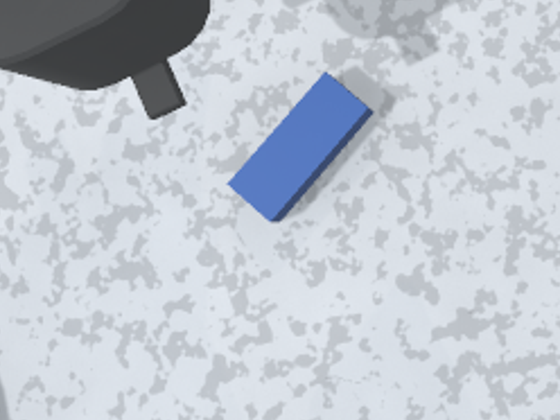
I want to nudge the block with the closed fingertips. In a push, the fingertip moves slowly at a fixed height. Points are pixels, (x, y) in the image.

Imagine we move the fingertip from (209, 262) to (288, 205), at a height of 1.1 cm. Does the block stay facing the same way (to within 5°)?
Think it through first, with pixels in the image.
In the image, it goes mostly right.
The center of mass is at (302, 147).
The push's line passes below the center of mass.
Pushing right, below the center of mass, turns it counterclockwise.
Answer: No.
